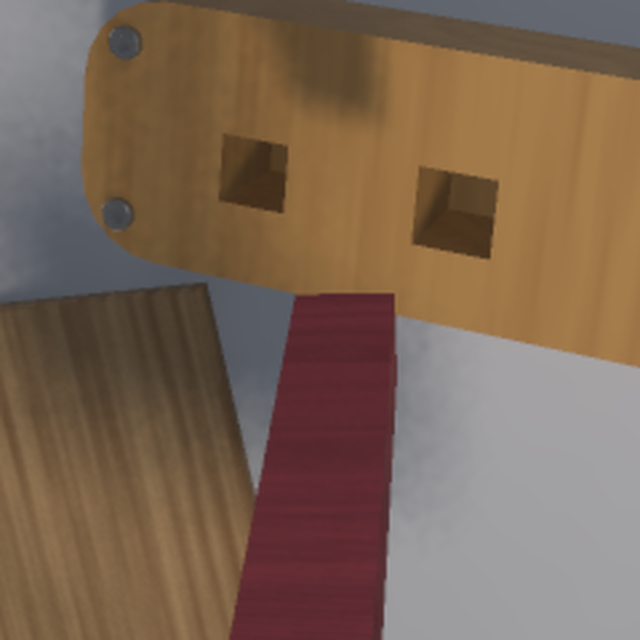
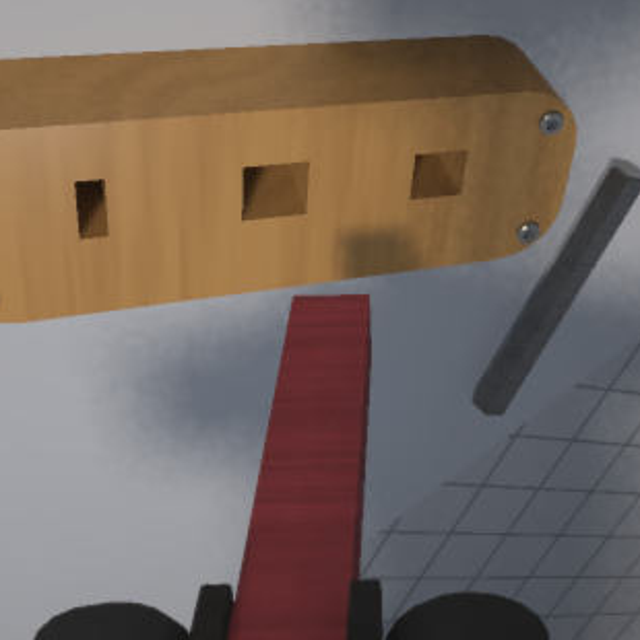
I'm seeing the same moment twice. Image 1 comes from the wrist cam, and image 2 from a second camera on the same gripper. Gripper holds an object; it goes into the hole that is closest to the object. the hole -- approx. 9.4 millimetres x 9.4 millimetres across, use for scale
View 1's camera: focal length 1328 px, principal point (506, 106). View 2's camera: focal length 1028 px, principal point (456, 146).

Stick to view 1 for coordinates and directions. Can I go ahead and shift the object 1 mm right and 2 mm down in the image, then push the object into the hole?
No. That move goes the wrong way. Swing the object's rear end 16.9° left and 11.5° up in the image, pivoting on its leading end. Roll it 5.0° clockwise, as seen from its rear end. Shift the object 1 mm right and 2 mm up in the image. Then guide it straight in.
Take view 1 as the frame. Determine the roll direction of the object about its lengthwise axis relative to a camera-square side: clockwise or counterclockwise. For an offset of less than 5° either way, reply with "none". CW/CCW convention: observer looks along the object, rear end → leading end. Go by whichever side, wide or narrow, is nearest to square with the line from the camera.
Counterclockwise
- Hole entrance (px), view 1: (454, 212)
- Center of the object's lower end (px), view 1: (347, 335)
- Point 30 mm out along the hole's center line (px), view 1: (358, 306)
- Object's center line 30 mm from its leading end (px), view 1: (318, 575)
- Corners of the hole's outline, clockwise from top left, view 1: (419, 165), (499, 180), (489, 259), (411, 244)
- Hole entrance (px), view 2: (275, 191)
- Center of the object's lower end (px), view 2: (332, 327)
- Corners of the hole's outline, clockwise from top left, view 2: (242, 167), (309, 161), (306, 214), (241, 221)
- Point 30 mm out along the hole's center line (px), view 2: (325, 337)
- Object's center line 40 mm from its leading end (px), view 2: (300, 601)
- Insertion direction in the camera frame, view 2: [-0.33, -0.55, 0.77]
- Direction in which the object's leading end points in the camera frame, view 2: [-0.04, -0.40, 0.91]
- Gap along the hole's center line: 31 mm
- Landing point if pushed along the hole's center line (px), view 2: (279, 176)
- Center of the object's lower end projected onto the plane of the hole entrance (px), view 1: (448, 233)
